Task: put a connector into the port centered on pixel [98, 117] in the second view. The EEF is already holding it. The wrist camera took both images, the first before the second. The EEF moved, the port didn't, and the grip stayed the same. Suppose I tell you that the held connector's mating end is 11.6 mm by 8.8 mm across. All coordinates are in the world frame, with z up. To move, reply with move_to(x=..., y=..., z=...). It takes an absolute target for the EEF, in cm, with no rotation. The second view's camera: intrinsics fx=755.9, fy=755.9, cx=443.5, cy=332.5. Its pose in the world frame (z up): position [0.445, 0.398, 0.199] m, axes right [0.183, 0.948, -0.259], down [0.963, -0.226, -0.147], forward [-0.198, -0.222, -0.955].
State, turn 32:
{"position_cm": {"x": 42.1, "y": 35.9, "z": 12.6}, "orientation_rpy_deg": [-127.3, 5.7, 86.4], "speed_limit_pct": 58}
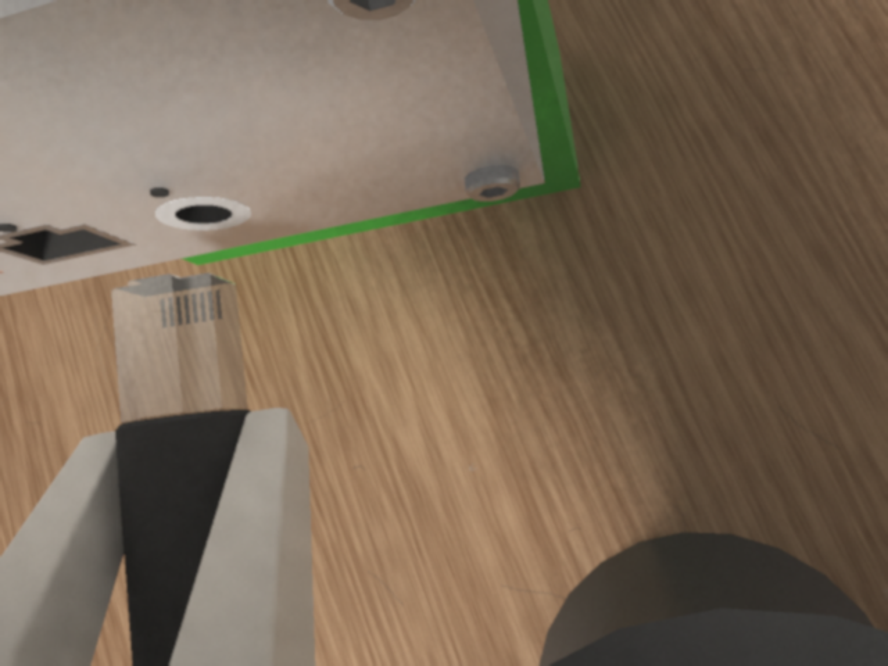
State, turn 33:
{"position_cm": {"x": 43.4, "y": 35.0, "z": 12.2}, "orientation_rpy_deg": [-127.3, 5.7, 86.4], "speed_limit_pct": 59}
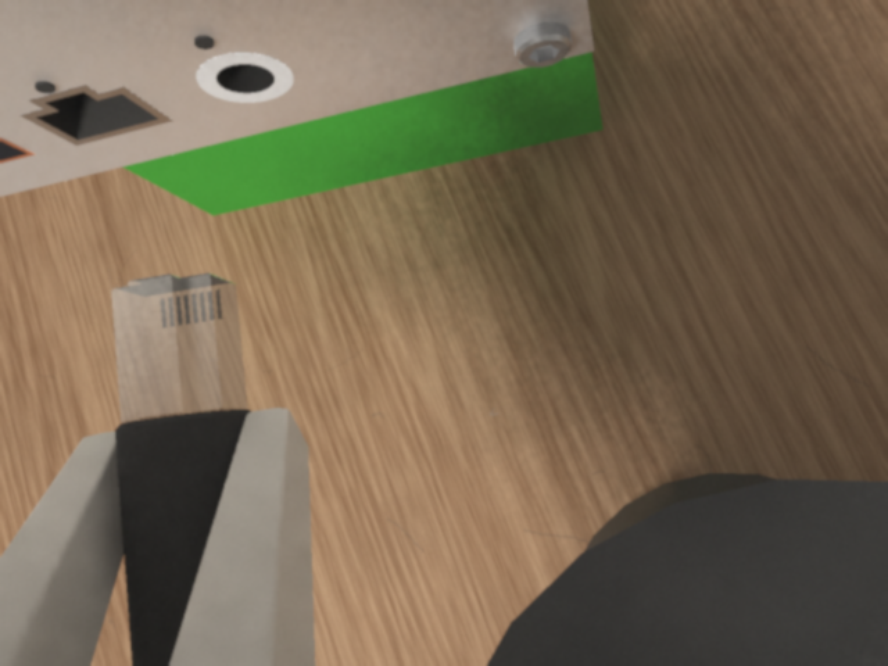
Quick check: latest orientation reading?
[-127.3, 5.7, 86.4]
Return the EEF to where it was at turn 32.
move_to(x=42.1, y=35.9, z=12.6)
